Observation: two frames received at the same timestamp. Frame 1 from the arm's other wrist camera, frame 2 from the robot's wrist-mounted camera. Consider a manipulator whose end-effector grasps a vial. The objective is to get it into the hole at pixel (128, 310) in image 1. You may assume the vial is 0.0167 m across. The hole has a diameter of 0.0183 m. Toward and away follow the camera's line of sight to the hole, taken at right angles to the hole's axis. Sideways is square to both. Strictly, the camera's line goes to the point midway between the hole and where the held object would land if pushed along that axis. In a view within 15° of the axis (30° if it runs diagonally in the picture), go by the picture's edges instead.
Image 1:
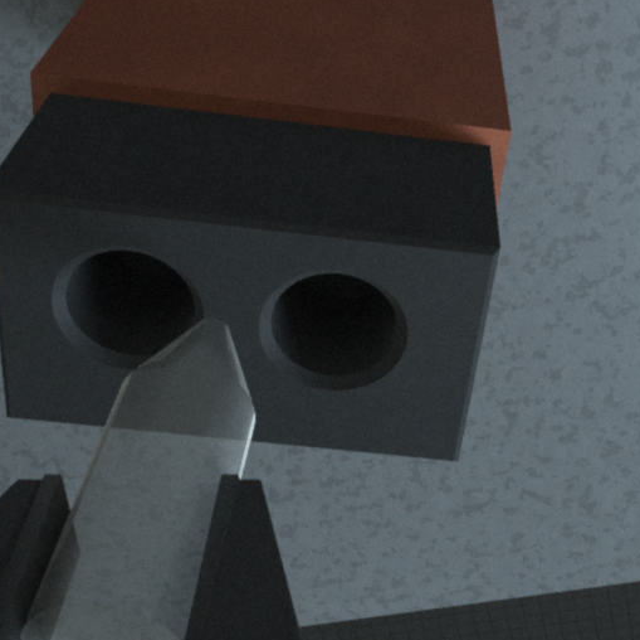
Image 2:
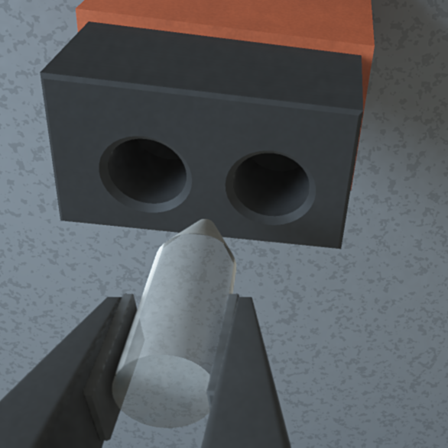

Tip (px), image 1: (213,329)
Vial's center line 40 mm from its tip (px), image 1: (131,580)
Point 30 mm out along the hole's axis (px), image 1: (70,456)
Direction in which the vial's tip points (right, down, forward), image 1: [0.06, -0.61, 0.79]
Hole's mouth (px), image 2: (270,189)
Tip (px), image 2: (205,226)
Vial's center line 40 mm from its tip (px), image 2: (174,353)
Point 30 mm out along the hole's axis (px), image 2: (255,274)
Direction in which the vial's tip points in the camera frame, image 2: [-0.06, -0.48, 0.87]
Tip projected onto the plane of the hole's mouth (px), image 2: (213,201)
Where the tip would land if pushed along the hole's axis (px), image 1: (224,289)
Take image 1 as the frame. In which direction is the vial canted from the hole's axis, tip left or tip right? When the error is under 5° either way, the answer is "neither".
neither
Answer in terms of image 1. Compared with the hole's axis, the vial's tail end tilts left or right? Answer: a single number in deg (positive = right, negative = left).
-2
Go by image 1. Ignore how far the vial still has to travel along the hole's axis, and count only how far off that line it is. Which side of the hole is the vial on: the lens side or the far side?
the lens side
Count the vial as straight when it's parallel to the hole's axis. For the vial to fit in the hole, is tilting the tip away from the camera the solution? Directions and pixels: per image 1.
Yes
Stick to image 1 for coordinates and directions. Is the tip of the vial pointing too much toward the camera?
Yes
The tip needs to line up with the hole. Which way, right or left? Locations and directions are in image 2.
Right
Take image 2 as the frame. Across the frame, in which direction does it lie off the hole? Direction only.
left
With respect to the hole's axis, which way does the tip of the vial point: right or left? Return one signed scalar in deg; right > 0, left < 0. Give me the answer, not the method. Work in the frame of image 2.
-2
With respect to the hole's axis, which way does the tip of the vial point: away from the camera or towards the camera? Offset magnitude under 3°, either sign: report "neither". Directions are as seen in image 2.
Away
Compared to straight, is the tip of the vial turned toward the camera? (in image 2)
No
